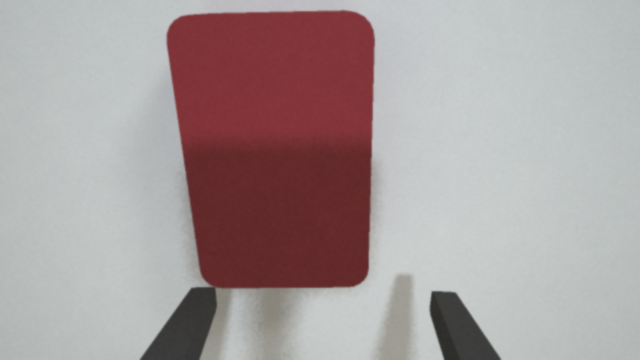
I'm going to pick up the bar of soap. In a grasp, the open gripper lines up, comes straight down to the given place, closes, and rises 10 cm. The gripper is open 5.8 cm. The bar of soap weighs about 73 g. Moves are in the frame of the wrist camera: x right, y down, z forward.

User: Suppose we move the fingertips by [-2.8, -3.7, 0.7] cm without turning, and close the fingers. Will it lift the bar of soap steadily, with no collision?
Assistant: No

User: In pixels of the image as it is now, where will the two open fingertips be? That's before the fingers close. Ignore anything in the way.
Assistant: [125, 160] and [327, 163]

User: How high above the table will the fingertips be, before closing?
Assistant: 1.6 cm
